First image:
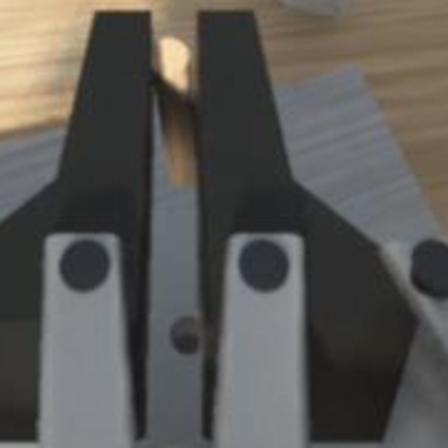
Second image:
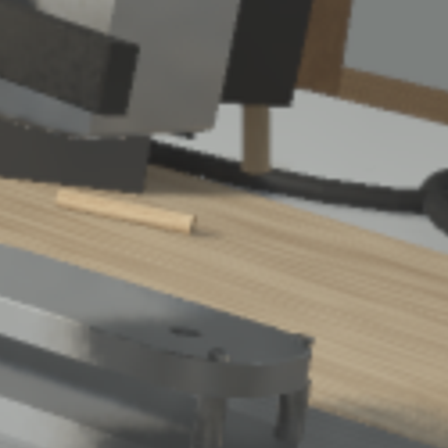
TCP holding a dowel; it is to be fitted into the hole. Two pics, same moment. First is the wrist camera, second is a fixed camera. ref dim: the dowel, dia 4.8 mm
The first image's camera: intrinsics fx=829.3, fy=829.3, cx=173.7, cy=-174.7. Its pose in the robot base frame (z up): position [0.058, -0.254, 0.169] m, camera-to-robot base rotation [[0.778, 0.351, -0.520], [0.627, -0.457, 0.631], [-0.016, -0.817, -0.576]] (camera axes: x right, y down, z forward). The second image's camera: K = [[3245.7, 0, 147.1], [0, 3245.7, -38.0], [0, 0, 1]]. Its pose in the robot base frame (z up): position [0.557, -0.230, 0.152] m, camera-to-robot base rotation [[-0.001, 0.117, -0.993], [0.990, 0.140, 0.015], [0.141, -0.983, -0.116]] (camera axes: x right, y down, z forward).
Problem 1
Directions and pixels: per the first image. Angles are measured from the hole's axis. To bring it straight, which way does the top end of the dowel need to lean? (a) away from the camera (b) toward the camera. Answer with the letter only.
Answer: a
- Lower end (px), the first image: (184, 169)
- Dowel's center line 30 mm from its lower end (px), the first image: (170, 70)
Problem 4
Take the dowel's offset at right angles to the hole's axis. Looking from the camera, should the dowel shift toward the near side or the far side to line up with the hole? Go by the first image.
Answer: Near side
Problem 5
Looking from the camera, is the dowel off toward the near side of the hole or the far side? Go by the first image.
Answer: Far side
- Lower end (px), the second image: (256, 169)
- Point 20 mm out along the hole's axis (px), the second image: (202, 216)
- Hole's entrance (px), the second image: (185, 332)
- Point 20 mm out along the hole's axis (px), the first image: (187, 270)
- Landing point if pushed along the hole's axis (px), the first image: (186, 265)
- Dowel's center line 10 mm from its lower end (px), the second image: (255, 112)
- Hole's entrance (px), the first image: (188, 335)
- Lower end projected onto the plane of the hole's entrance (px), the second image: (233, 329)
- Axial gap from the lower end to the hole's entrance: 28.0 mm
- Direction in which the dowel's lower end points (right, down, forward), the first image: [0.07, 0.70, 0.71]
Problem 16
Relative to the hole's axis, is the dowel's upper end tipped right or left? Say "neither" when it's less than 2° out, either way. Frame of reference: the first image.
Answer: Left
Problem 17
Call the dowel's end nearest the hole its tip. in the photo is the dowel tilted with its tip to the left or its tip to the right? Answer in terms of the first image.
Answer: right
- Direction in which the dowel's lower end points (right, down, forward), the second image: [0.03, 0.98, 0.19]
